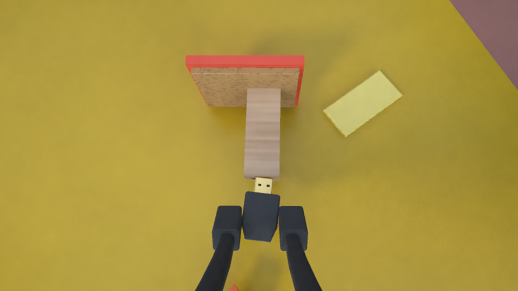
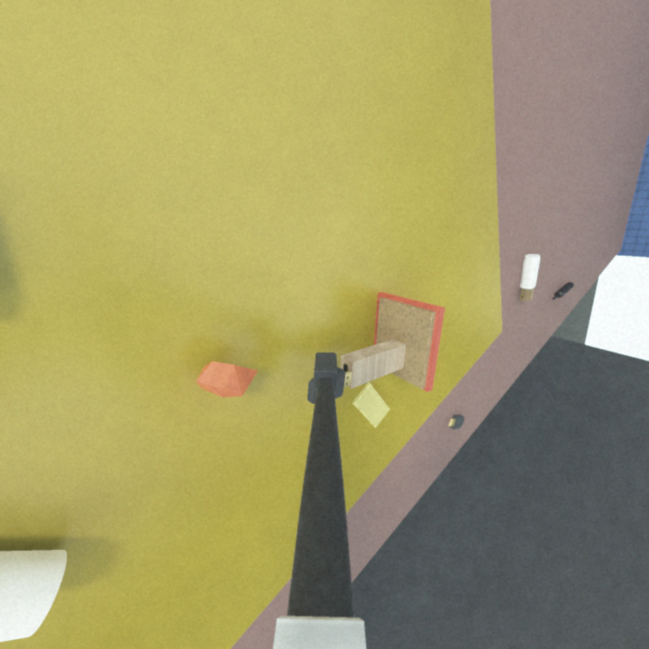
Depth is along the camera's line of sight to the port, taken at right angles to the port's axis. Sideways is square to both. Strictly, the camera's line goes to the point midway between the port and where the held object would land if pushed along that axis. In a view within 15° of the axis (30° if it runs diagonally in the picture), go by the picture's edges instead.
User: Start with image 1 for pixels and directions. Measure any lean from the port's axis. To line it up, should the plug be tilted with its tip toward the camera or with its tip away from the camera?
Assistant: Tilt it 5° with its tip toward the camera.
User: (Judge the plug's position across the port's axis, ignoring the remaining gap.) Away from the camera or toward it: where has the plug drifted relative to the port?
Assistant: Toward it
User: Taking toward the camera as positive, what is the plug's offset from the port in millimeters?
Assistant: 4.2 mm
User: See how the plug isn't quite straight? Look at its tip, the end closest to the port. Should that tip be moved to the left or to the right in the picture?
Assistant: Left
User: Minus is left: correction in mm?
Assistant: -1.3 mm
